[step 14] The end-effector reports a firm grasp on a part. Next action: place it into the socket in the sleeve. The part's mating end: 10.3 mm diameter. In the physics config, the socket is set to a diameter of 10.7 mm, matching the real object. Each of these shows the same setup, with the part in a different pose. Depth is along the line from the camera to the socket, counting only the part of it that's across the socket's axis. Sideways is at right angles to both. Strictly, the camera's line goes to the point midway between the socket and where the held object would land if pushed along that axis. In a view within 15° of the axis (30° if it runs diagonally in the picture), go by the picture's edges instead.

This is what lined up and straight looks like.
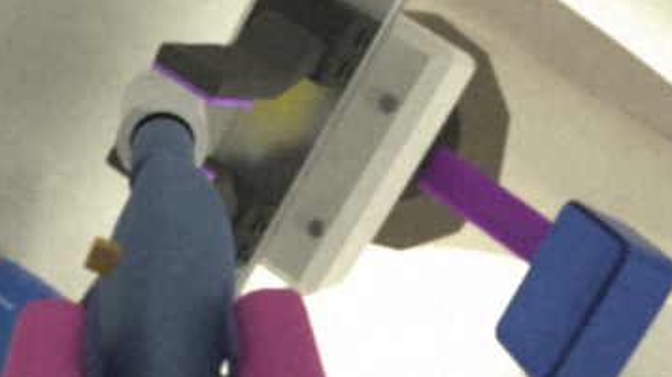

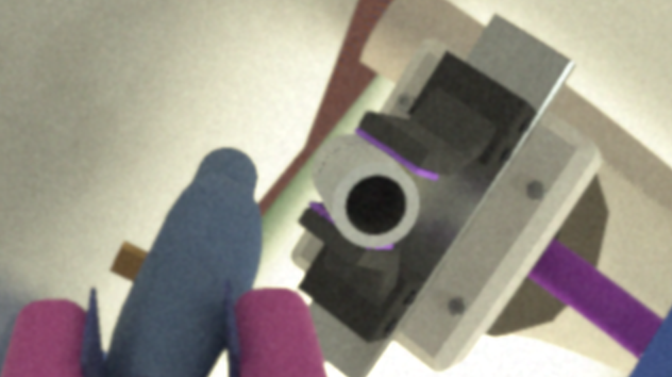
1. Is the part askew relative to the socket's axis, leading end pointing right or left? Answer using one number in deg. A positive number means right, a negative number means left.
8.8
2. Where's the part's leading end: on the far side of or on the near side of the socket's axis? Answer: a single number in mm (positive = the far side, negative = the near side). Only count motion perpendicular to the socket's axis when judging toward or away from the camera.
-17.8

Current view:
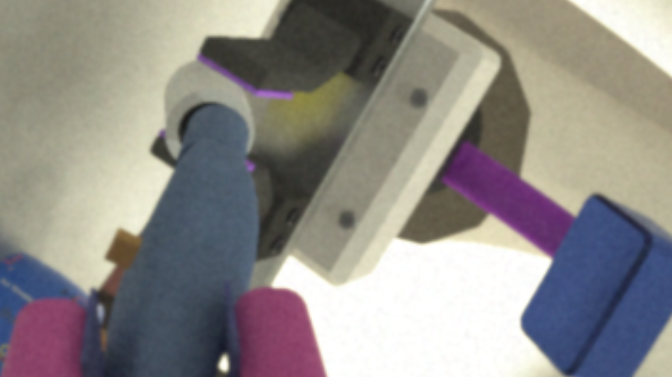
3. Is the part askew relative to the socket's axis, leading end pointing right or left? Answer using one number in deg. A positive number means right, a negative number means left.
8.2
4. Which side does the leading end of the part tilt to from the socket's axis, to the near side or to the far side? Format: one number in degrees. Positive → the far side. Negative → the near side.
-0.9
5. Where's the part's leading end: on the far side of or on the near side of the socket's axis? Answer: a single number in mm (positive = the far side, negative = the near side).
-2.1

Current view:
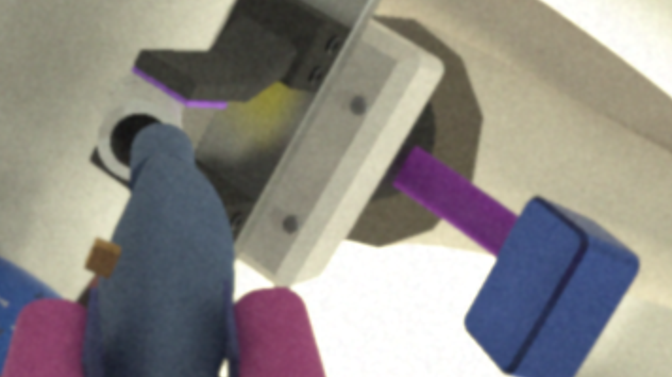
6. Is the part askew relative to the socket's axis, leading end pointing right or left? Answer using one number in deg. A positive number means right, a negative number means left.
0.0
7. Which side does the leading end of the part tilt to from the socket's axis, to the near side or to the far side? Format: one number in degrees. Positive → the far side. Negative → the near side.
0.3
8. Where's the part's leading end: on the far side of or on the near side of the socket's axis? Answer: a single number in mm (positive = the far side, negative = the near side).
-3.1

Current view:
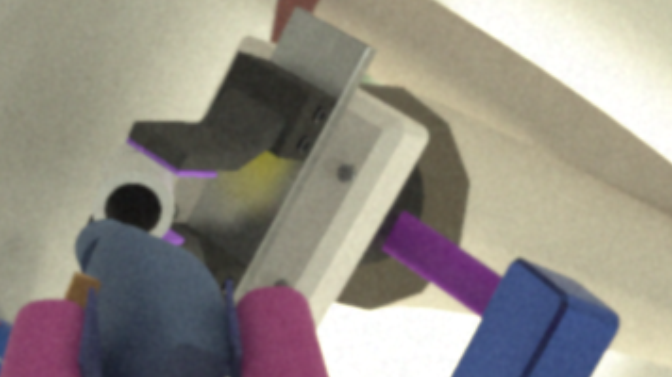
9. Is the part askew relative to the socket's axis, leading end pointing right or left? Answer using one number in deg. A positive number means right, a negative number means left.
-7.2
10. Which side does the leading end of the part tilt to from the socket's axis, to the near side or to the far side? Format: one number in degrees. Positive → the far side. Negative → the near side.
12.3
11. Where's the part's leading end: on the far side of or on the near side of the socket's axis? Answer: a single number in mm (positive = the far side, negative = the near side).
0.8

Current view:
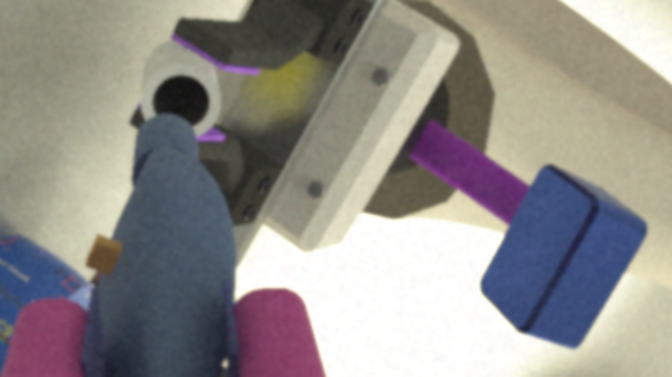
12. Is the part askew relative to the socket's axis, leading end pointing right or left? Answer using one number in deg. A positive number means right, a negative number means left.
0.6
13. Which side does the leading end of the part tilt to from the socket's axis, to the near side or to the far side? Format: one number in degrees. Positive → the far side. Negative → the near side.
-0.8
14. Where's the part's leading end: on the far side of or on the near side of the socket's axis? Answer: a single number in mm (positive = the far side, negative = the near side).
-0.8

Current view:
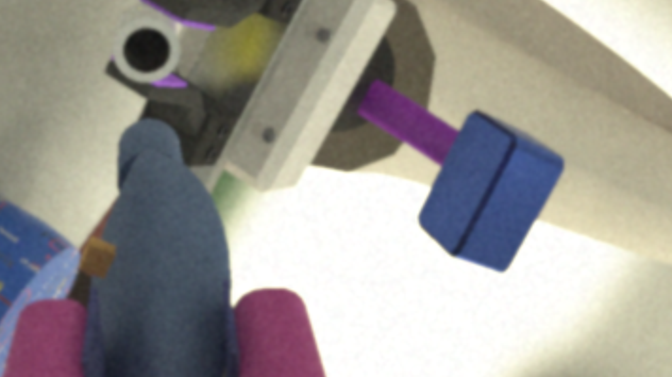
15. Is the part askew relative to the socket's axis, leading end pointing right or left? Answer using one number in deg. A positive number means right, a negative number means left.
-1.1
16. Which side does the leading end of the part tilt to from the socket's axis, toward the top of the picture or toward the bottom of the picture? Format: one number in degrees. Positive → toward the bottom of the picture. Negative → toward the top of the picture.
0.0
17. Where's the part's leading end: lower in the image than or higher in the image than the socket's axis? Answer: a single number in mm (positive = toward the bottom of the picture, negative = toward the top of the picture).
2.3

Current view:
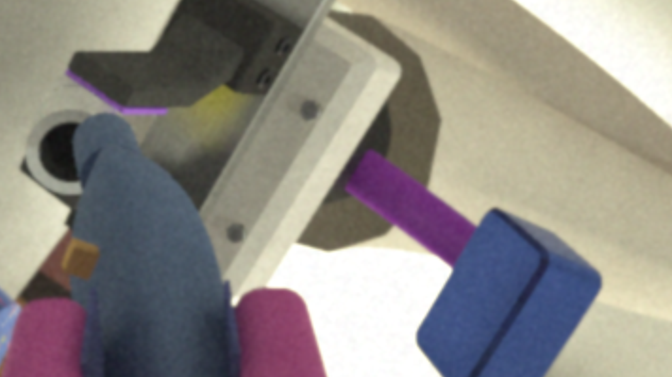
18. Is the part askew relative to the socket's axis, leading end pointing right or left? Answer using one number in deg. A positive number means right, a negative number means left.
-6.1
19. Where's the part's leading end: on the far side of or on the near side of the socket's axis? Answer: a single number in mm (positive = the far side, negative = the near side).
-3.8
